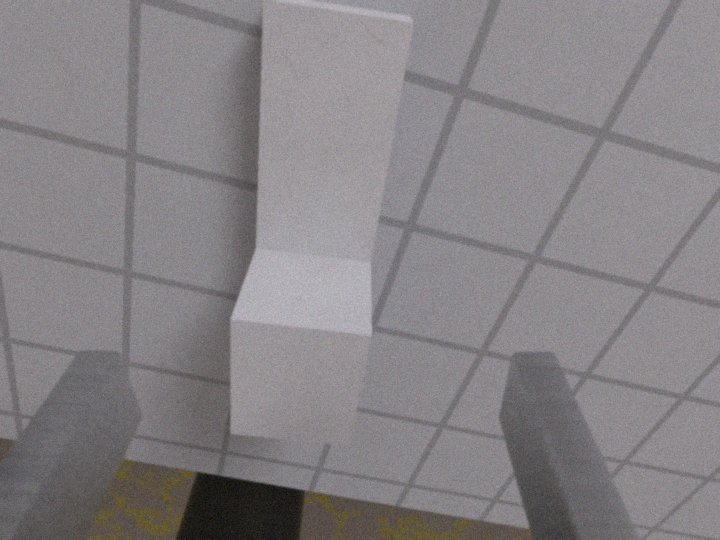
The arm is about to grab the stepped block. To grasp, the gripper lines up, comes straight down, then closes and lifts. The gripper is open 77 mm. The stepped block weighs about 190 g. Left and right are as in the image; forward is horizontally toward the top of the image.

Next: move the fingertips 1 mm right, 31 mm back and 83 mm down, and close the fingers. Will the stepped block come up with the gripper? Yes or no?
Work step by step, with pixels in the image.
Open fingertips: (241, 280) and (443, 280)
Their height above the table: 25 mm
Way in: clear.
The fingers overlap it by 35 mm from their tips.
Width at the pads: 45 mm
Once gripped, the pads press on it head-on.
Weight: about 190 g
Center of mass: (310, 278), 3 mm horizontally from the middle of where it's gripped
The pads can hold that.
Answer: Yes

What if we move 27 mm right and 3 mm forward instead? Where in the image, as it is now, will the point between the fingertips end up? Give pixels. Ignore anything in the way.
(450, 373)

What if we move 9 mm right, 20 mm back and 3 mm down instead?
(362, 435)

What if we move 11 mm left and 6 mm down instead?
(270, 365)

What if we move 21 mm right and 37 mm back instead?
(409, 491)

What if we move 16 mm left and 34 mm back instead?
(260, 483)

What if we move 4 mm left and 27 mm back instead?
(305, 465)

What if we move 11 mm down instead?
(321, 349)
